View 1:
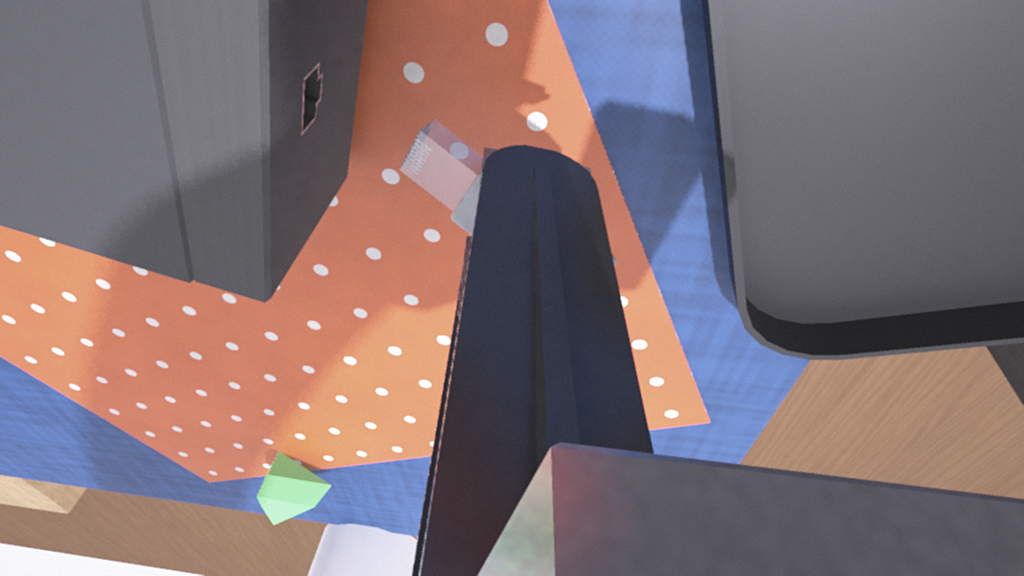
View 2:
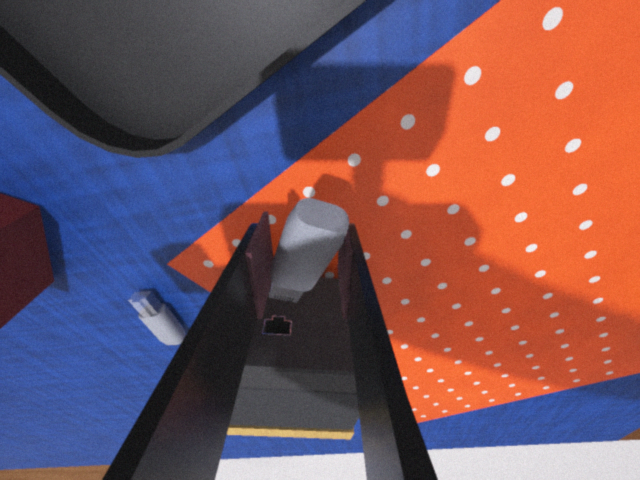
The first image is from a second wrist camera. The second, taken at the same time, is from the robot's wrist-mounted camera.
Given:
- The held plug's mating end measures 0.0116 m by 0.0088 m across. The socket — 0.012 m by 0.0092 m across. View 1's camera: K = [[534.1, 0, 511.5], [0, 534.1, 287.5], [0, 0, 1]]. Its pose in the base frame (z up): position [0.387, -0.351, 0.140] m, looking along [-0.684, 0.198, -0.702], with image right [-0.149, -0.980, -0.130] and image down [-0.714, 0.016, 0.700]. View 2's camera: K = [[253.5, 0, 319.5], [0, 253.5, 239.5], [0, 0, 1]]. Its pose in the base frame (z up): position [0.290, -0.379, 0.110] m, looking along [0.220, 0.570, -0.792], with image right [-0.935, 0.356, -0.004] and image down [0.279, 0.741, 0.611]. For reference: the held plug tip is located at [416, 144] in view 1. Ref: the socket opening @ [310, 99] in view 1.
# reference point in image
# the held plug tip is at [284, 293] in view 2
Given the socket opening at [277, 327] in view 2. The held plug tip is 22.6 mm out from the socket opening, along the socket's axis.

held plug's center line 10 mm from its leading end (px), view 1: [453, 173]
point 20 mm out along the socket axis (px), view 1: [405, 133]
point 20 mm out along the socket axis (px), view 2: [277, 299]
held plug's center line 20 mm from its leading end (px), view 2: [295, 269]
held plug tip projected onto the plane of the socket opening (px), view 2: [283, 324]
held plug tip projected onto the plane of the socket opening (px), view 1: [312, 107]

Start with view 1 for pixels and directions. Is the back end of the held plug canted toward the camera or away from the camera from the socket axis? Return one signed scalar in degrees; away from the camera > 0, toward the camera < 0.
-5

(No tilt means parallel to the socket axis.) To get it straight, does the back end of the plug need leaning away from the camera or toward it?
Away from the camera

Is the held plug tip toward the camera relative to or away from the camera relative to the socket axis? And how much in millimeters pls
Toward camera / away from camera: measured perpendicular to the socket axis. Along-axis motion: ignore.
away, 2.5 mm

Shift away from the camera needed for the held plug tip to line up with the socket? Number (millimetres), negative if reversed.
-2.5

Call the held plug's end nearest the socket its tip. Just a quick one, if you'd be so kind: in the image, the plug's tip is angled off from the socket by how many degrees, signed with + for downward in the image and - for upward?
-19°

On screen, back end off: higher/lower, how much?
Lower, 19°

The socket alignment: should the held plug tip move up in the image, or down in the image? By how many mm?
up, 1.3 mm

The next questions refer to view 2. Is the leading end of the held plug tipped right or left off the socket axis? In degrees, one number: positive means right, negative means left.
-11

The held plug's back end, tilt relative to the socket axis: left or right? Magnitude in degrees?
right, 11°
